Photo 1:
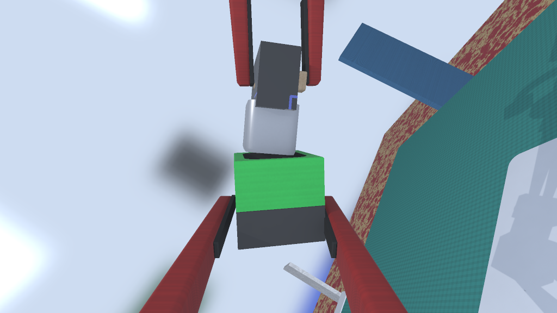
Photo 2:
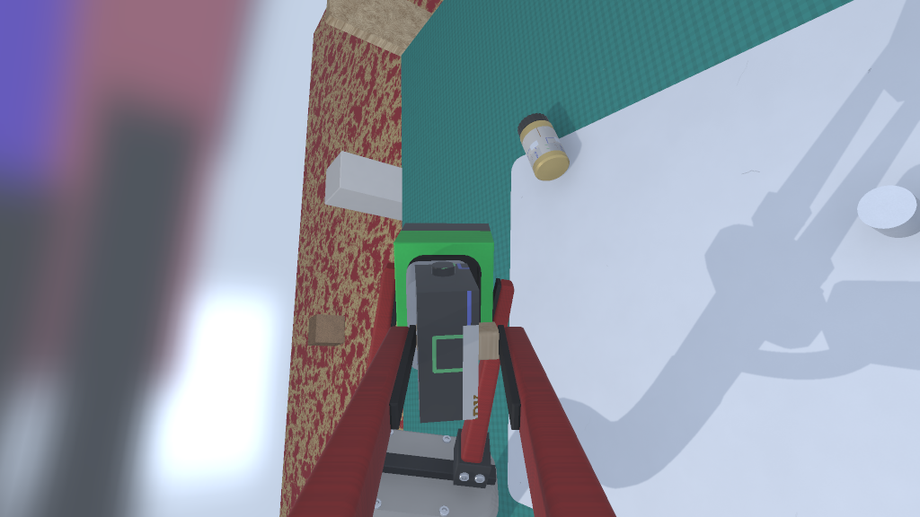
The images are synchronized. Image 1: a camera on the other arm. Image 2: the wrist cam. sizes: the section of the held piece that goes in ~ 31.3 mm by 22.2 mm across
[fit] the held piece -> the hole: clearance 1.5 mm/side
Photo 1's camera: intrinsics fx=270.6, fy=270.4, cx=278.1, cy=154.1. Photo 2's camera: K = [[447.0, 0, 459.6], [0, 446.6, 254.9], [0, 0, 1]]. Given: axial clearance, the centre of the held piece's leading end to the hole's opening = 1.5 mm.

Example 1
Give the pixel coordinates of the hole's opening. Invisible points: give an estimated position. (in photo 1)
x=272, y=154
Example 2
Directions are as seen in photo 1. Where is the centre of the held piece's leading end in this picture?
x=266, y=151
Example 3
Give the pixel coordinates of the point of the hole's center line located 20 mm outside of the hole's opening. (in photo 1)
x=270, y=112
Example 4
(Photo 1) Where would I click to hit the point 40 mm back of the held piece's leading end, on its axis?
x=273, y=66
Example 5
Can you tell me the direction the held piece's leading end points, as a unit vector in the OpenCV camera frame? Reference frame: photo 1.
[-0.08, 0.99, 0.06]
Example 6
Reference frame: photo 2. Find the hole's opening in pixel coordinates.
x=444, y=301
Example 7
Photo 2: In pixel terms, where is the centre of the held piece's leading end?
x=437, y=300
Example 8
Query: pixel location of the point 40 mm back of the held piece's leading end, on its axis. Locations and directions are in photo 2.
x=447, y=351
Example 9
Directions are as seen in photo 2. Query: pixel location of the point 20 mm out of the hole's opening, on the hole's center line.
x=442, y=324
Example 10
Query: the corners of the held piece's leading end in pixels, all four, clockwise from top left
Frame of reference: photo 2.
x=407, y=262, x=466, y=260, x=466, y=336, x=409, y=339
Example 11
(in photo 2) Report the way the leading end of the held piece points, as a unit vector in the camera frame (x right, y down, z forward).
[-0.12, -0.26, 0.96]
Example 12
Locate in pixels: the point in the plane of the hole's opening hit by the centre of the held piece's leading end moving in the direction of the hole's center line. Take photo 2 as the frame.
x=437, y=299
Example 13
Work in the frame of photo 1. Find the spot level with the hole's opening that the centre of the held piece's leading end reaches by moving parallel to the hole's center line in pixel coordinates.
x=266, y=154
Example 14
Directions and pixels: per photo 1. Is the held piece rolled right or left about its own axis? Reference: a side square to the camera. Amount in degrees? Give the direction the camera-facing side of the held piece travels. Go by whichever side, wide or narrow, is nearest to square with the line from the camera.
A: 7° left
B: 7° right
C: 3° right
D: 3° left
B
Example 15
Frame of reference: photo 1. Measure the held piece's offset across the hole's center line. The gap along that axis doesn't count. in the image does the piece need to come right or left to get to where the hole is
right
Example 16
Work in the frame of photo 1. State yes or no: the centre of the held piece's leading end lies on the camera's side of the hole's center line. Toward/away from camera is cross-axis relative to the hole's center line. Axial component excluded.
no
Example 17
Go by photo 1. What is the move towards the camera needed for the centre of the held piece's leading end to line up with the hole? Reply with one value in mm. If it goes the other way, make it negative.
0.8
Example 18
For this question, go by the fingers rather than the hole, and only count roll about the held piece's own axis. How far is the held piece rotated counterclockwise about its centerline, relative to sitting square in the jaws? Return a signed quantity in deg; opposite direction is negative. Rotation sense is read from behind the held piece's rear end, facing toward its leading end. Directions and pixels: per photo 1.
0
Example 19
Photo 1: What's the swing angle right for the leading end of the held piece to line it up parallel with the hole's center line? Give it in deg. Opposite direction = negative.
7
